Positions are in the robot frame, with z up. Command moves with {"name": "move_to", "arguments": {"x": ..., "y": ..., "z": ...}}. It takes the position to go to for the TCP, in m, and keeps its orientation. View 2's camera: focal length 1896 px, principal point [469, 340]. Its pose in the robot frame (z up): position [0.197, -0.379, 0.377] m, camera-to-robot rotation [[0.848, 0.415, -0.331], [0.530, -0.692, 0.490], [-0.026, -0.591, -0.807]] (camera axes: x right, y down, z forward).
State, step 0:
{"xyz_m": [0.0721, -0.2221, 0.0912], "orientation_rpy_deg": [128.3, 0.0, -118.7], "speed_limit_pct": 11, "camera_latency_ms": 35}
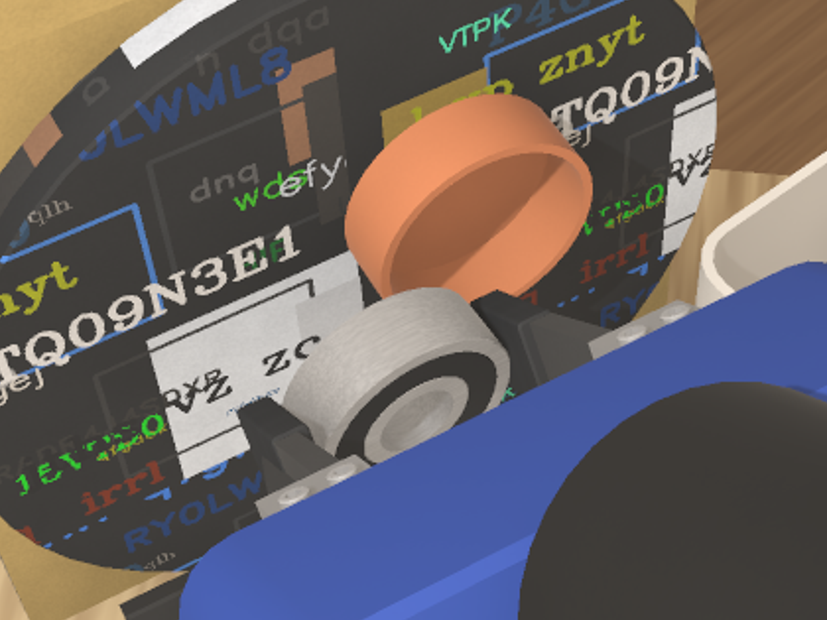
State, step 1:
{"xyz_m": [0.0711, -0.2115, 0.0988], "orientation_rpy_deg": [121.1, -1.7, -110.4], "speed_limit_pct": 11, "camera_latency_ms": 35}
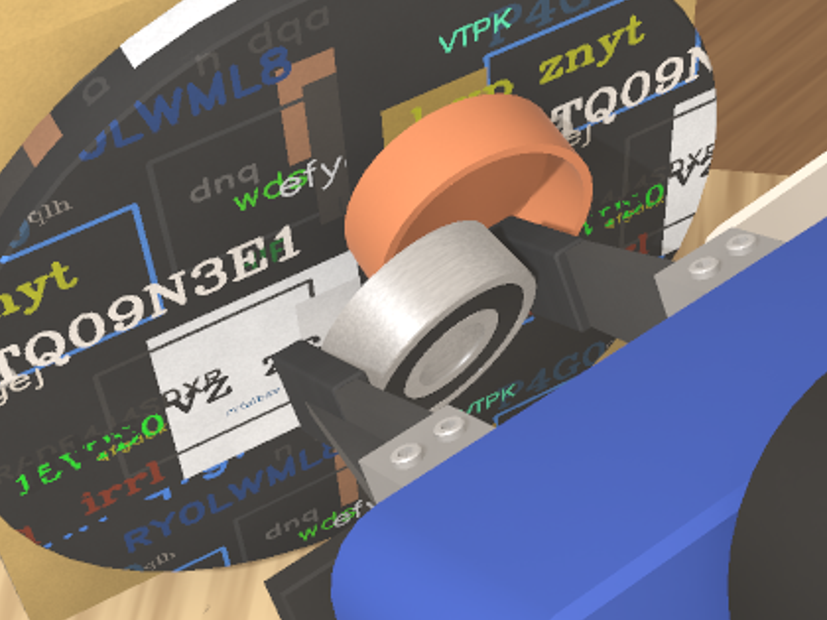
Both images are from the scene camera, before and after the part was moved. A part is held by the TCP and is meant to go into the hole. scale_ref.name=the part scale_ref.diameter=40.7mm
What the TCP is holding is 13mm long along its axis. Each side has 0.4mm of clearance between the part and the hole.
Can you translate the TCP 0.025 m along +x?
{"name": "move_to", "arguments": {"x": 0.0961, "y": -0.2115, "z": 0.0988}}
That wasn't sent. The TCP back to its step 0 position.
{"name": "move_to", "arguments": {"x": 0.0721, "y": -0.2221, "z": 0.0912}}
